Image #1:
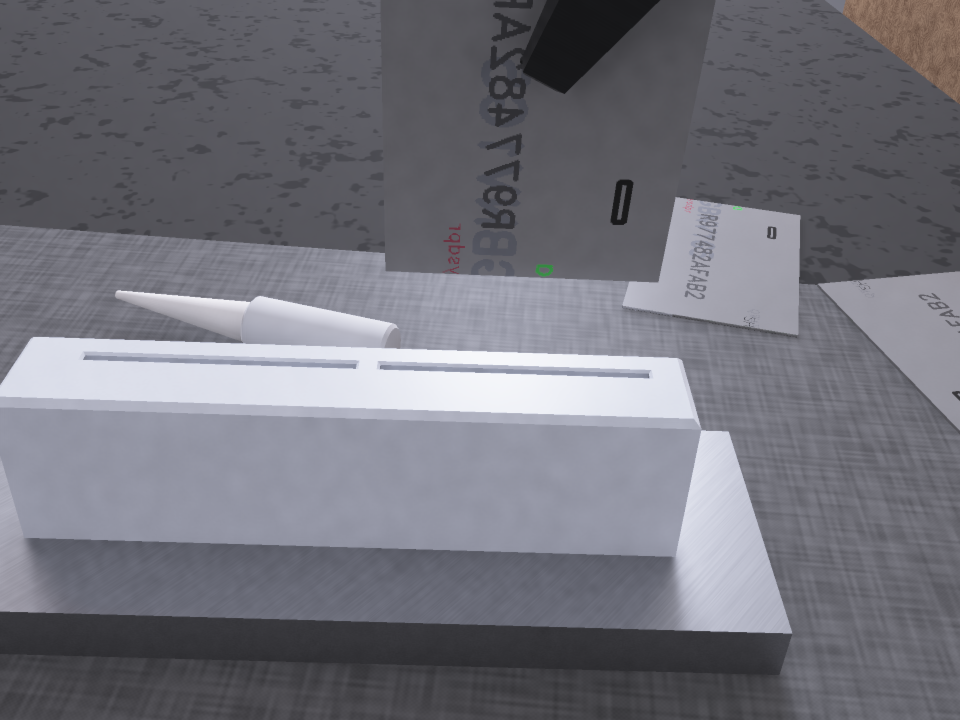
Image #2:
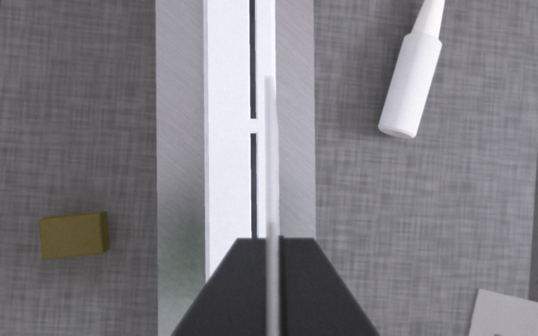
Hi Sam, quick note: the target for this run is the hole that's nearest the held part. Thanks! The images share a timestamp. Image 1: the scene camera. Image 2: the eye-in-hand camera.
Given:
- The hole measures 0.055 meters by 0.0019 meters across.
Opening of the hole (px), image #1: (515,369)
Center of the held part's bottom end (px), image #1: (522,276)
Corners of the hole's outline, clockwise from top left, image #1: (382,362), (646,371), (648,376), (381,368)
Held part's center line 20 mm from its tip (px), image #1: (530,189)
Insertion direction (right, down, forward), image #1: [-0.04, 0.82, 0.57]
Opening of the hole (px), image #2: (254,217)
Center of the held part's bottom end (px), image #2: (277,224)
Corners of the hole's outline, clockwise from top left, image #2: (250,134), (256,134), (257,299), (251,299)
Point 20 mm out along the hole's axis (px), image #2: (258,224)
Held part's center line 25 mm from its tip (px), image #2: (276,238)
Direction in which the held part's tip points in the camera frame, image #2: [0.01, 0.00, 1.00]
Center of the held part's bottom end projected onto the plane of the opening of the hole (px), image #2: (271,218)
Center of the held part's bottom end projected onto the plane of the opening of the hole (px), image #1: (516,354)
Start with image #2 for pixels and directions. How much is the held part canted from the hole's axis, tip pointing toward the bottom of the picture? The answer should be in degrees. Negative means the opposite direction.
-1
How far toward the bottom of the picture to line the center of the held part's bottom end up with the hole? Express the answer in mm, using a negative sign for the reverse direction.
-0.4
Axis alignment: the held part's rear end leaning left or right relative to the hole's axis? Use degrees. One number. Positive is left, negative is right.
7
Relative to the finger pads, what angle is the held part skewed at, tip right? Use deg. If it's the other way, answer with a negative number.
1
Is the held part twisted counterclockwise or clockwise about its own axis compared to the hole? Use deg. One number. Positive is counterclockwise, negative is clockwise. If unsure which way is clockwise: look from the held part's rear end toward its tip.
0
